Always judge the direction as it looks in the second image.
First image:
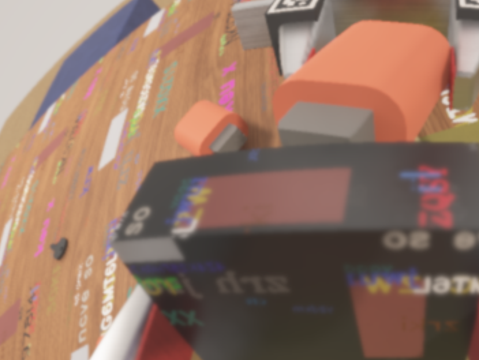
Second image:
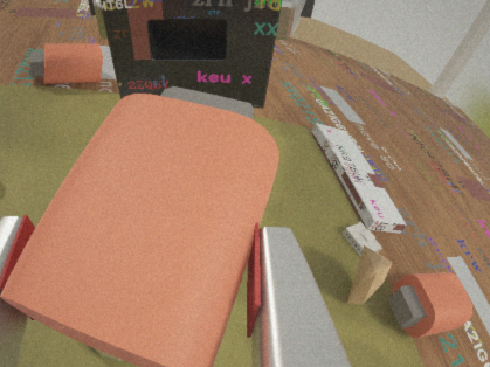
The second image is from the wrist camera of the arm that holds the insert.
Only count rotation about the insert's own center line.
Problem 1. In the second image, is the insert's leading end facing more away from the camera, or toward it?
Away
